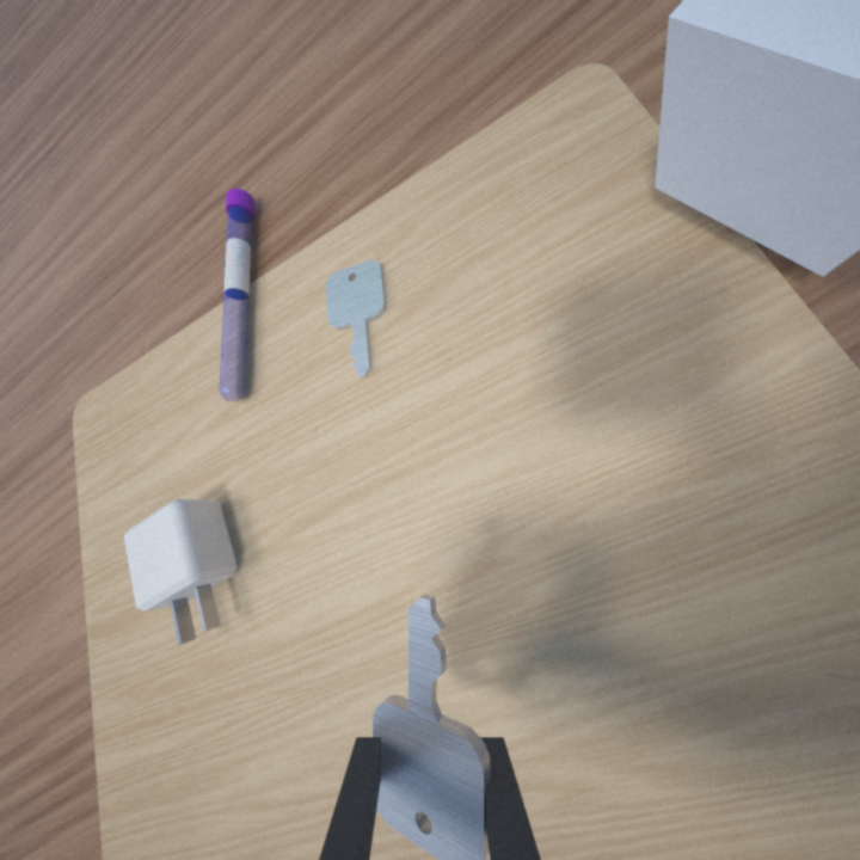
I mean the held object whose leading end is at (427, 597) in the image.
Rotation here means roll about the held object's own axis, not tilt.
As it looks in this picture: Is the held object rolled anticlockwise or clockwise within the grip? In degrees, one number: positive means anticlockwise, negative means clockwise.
-31.7
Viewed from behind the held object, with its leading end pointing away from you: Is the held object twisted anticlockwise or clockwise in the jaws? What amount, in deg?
anticlockwise, 31.7°
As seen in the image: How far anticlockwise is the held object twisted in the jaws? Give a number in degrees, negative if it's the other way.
-31.7
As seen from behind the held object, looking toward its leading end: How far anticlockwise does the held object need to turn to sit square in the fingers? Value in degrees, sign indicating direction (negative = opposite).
-31.7
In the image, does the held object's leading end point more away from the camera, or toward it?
toward
